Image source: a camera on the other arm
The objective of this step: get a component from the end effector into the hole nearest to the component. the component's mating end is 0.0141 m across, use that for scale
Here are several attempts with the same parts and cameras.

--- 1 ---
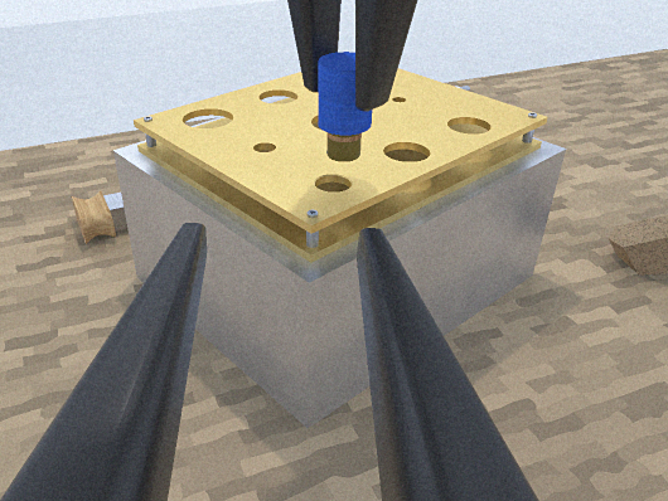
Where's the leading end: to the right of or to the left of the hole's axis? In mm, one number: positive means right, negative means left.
+3.9
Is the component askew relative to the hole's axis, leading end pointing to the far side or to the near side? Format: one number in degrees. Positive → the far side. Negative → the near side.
+1
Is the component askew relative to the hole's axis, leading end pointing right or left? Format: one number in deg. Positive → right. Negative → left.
0
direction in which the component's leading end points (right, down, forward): [0.01, 0.80, 0.60]

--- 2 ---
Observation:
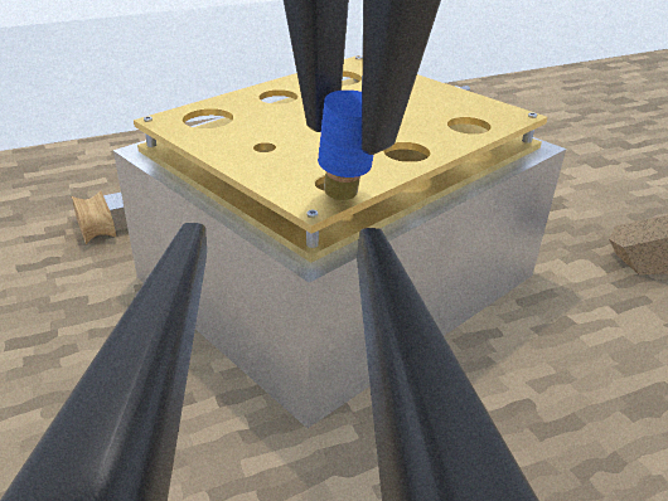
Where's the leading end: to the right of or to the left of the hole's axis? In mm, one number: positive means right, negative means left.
+3.2
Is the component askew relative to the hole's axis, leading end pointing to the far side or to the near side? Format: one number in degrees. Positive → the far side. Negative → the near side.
+5
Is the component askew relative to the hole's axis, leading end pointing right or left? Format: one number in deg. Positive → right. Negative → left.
-5
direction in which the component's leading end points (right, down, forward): [-0.08, 0.74, 0.67]

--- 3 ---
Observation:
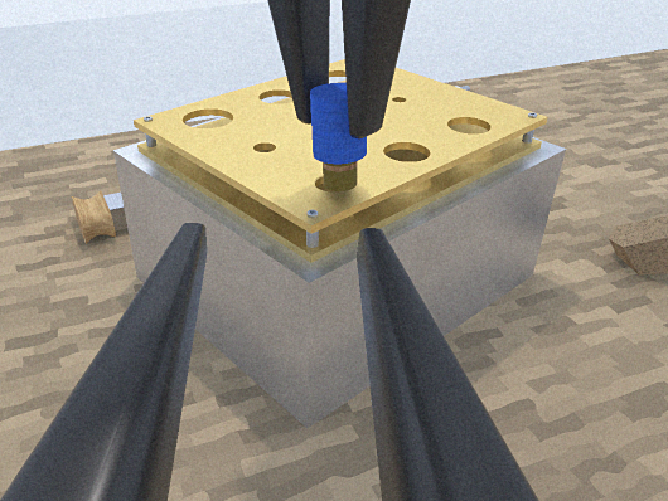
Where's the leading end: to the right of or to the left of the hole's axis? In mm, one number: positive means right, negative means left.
+3.1
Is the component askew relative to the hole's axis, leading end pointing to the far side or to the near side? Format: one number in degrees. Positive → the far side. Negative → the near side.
-3
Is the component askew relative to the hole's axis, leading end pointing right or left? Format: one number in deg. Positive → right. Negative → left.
+3
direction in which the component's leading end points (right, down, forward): [0.06, 0.84, 0.54]

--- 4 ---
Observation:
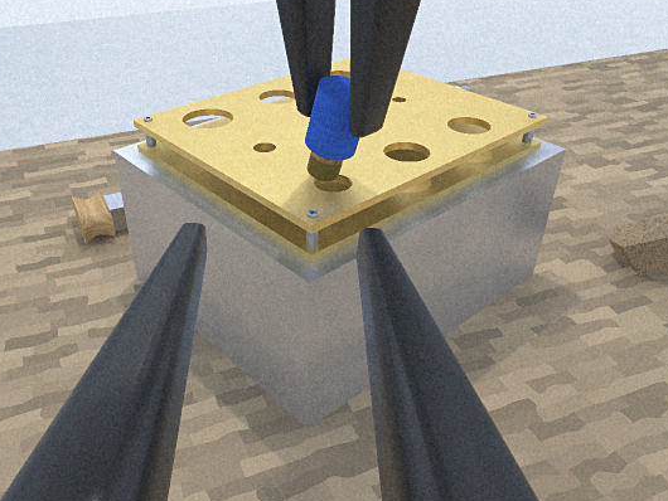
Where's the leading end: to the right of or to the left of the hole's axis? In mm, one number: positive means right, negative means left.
-4.6
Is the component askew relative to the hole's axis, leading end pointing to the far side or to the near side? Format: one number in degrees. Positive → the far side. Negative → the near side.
+7
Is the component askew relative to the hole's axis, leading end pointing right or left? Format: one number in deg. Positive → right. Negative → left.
-12
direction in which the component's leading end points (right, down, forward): [-0.21, 0.71, 0.67]

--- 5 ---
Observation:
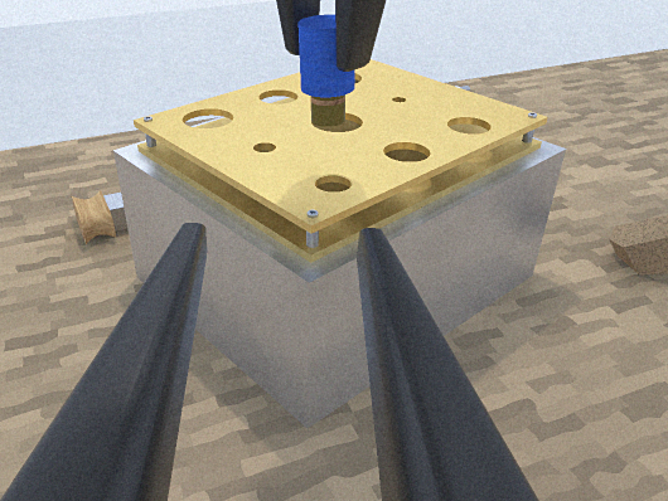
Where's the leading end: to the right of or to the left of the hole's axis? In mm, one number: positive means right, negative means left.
-2.8
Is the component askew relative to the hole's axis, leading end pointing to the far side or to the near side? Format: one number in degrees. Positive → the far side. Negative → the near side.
-1
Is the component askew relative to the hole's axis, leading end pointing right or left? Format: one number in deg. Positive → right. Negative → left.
+2
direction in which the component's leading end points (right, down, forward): [0.04, 0.82, 0.58]

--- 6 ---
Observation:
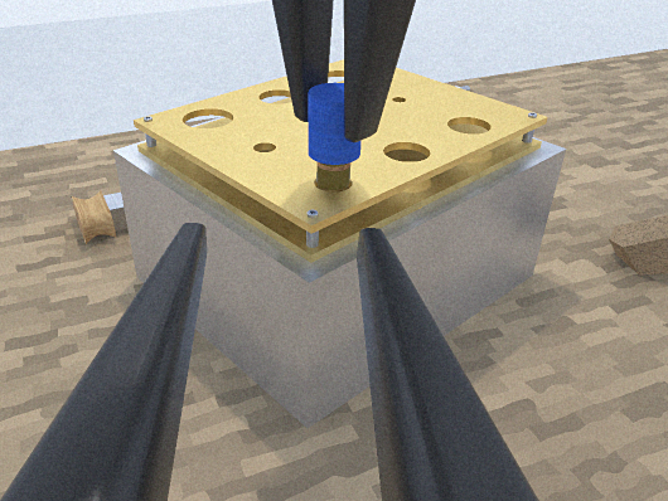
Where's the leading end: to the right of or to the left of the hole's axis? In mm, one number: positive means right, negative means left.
0.0
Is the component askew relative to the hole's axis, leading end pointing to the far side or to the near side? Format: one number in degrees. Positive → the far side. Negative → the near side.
0
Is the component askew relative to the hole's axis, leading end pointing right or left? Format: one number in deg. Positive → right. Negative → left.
0
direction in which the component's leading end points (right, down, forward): [0.00, 0.81, 0.59]
